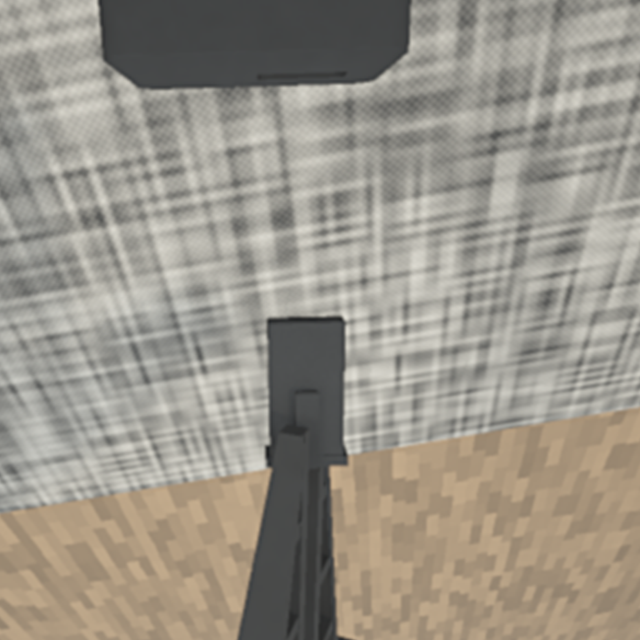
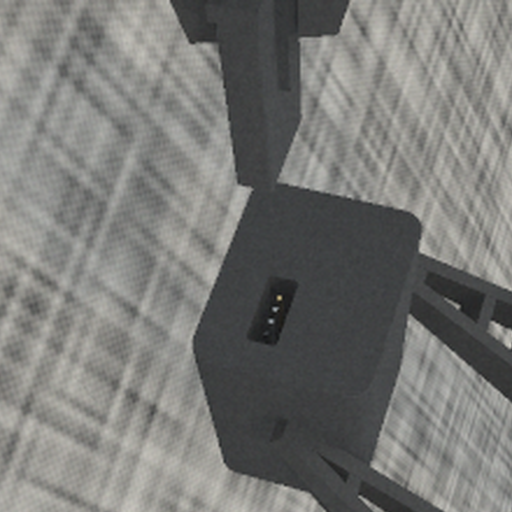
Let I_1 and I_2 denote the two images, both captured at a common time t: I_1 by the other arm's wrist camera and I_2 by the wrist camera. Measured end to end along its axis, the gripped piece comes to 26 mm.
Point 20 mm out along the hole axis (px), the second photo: [264, 231]
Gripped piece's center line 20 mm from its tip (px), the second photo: [258, 9]
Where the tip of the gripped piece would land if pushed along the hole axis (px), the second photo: [283, 316]
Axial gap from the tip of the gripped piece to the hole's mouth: 37.0 mm
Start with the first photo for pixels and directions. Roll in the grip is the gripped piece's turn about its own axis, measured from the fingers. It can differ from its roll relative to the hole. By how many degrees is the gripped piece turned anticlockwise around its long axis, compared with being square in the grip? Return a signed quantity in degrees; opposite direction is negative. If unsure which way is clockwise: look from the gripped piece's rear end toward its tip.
-20
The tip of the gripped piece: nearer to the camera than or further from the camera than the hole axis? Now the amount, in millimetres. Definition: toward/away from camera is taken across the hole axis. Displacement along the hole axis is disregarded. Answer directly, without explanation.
Nearer, 2.2 mm
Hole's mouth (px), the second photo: [272, 310]
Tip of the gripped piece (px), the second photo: [270, 151]
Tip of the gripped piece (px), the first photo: [305, 318]
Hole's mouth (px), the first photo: [301, 75]
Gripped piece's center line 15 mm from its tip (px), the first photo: [305, 404]
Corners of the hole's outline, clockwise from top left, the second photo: [269, 274], [299, 282], [275, 346], [245, 339]
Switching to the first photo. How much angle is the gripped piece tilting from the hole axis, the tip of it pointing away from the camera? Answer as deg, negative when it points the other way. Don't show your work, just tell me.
0
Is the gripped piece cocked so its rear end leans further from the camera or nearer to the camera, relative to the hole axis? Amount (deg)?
0 degrees
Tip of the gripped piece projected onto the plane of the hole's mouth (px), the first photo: [305, 73]
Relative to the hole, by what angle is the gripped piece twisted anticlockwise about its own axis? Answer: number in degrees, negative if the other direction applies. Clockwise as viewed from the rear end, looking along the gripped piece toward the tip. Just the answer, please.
0
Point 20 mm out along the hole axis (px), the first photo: [301, 212]
